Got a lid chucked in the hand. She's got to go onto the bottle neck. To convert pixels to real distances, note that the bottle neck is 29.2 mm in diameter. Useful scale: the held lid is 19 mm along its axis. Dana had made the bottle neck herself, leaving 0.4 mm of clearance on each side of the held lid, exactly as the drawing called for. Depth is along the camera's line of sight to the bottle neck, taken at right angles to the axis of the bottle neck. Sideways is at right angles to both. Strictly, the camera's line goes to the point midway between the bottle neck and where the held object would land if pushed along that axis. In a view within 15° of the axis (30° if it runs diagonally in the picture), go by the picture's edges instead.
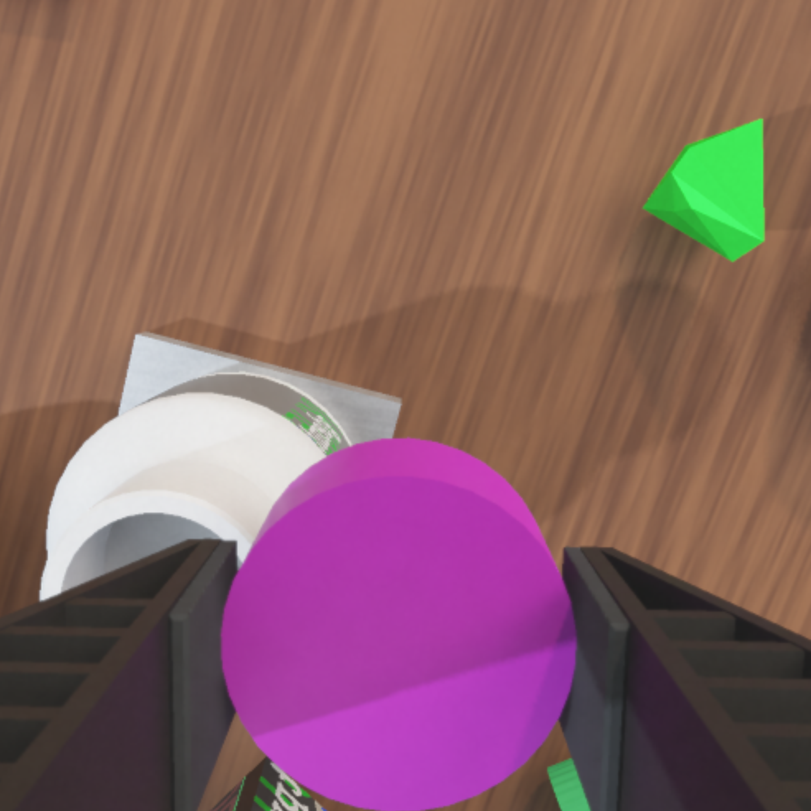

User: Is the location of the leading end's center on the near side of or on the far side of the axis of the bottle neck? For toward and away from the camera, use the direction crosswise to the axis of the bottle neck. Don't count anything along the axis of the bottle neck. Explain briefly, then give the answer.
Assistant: Leading end at [399, 583], bottle neck at [157, 608]
Gap along the axis ≈ 9.7 mm
Pushed straight on, it lands at [400, 559]
Its miss has a component of 134.2 px to the near side
Scale that way ≈ 7.94 px/mm
Offset = 134.2 / 7.94 = 16.9 mm
=> near side
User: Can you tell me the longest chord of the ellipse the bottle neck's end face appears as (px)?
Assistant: 231 px
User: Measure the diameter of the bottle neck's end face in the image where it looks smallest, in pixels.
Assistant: 217 px
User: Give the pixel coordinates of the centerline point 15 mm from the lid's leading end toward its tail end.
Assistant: [398, 633]
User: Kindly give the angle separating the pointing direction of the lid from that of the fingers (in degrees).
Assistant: 2 deg
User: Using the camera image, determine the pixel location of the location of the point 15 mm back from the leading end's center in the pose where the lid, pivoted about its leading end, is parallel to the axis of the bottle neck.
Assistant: [398, 630]
